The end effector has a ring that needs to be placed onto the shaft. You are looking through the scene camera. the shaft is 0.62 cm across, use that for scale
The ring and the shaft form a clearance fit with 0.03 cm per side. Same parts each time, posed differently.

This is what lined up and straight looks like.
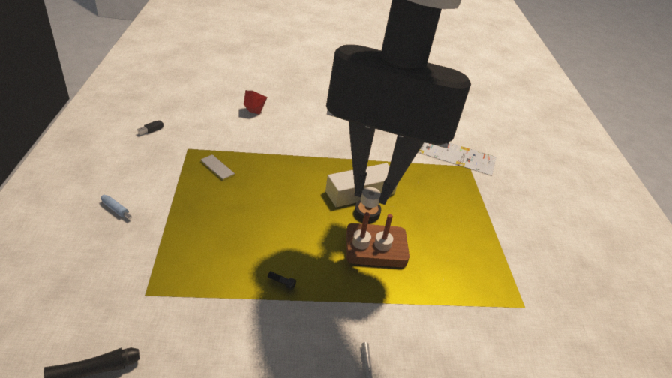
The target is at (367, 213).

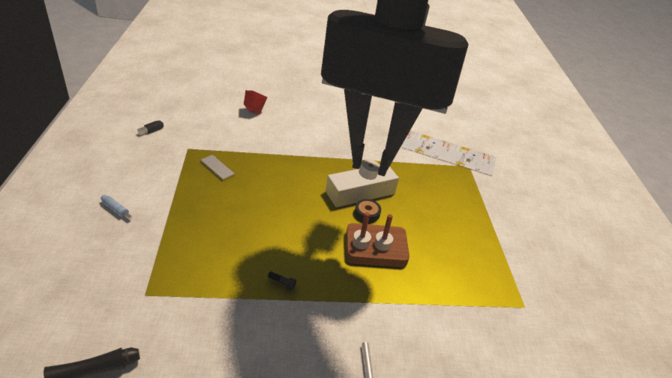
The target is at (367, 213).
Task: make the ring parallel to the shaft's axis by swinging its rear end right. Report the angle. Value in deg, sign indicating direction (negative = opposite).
-7

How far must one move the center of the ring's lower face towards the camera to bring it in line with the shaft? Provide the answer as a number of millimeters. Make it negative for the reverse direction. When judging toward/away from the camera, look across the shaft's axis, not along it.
9

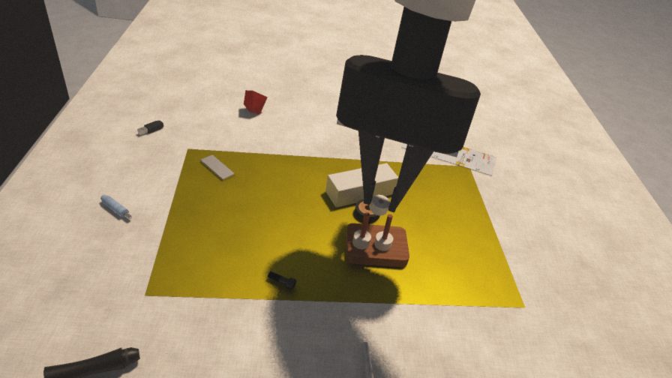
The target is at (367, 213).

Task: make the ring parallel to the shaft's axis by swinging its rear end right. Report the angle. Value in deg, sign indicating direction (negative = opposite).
-5

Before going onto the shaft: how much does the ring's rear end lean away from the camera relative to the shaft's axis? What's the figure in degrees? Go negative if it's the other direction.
-3

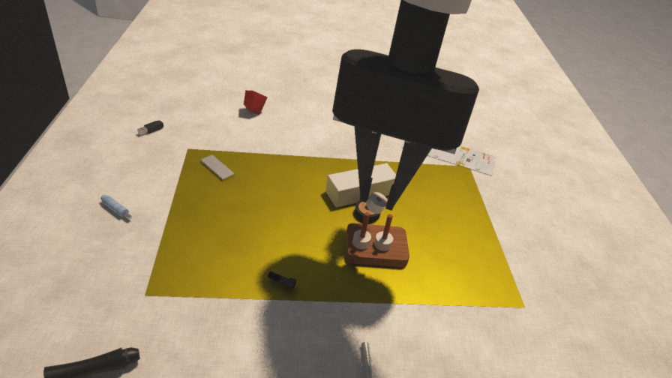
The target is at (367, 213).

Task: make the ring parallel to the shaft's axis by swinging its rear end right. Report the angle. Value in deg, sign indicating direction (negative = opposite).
-17

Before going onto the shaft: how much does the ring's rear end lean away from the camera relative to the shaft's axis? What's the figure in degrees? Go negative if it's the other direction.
-2

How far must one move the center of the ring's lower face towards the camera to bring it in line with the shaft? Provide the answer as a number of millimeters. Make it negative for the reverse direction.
-6

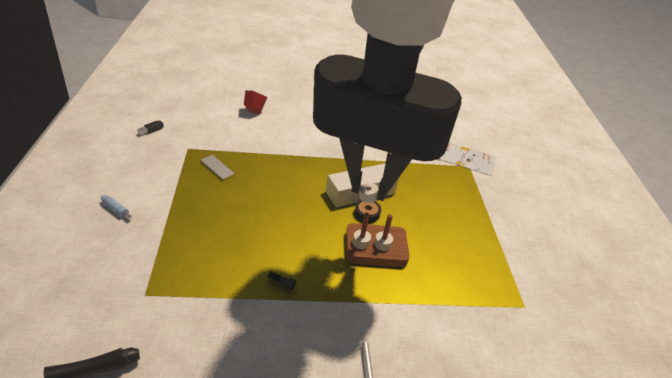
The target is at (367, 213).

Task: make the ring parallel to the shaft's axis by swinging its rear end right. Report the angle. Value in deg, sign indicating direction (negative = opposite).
11

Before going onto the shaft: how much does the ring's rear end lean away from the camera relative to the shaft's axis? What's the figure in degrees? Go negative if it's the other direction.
0

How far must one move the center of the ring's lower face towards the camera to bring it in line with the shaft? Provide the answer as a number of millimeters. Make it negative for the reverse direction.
3

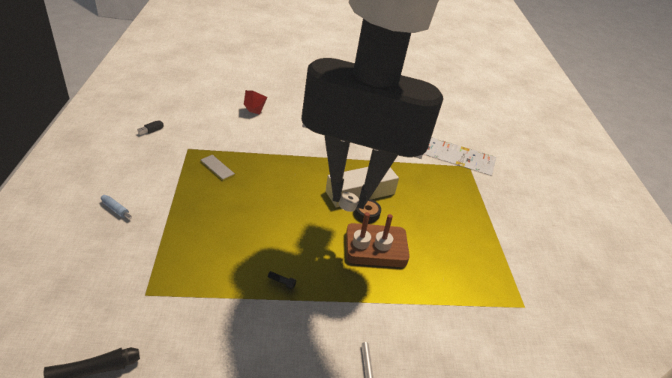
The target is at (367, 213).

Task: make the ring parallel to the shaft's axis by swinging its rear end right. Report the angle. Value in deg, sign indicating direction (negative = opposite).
-13

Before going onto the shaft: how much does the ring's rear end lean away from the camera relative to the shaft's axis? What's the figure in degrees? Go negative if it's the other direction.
10

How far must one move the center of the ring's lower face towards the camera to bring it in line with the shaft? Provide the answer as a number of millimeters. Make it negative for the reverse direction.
3

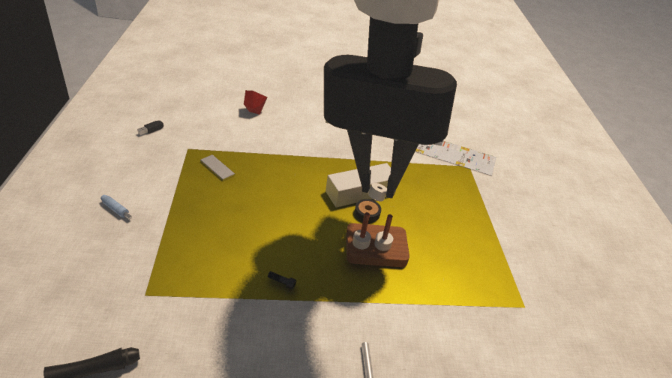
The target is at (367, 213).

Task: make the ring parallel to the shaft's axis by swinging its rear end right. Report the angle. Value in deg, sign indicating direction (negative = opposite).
-12

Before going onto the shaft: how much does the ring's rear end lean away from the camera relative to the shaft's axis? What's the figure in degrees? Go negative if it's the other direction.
15

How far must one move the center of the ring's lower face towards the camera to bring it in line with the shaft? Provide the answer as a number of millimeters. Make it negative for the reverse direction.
29
